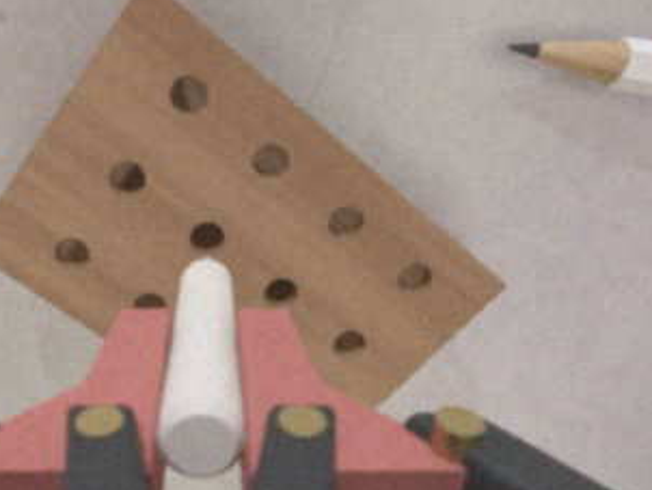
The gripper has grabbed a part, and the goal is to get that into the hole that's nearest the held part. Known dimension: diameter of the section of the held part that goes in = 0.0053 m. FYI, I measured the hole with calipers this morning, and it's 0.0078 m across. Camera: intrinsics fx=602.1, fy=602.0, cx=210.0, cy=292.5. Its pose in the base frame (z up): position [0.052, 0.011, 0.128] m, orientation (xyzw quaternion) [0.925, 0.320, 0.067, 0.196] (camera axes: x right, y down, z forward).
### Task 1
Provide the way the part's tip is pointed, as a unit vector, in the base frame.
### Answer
[0.06, -0.07, -1.00]
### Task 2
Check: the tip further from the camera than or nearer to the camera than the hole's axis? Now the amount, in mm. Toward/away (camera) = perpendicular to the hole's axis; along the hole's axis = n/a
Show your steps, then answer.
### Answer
Tip at (207,257), hole at (207,238)
Gap along the axis ≈ 4.3 mm
Pushed straight in, it lands at (207,250)
Its miss has a component of 11.9 px further from the camera
Scale that way ≈ 4.27 px/mm
Offset = 11.9 / 4.27 = 2.8 mm
Final answer: further, 2.8 mm
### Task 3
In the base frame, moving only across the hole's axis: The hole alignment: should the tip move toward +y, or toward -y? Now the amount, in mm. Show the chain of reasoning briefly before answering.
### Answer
Move to the right ≈ -0.1 mm, along [0.80, 0.60, 0.00]
Move further from the camera ≈ -2.8 mm, along [0.60, -0.80, 0.00]
y: -0.1 × 0.6 + -2.8 × -0.8 = 2.2 mm
Final answer: +y, 2.2 mm
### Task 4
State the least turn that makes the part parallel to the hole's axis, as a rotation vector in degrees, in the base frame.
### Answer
[4, 3, 0]
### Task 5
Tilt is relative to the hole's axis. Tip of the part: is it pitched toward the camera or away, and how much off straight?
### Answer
Away, 5°
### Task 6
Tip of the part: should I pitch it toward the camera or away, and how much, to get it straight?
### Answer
Toward, 5°
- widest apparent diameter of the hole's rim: 35 px
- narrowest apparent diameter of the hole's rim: 33 px
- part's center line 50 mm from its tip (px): (204,354)
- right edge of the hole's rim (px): (225,239)
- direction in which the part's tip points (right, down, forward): [0.00, -0.32, 0.95]
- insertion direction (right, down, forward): [0.00, -0.40, 0.91]
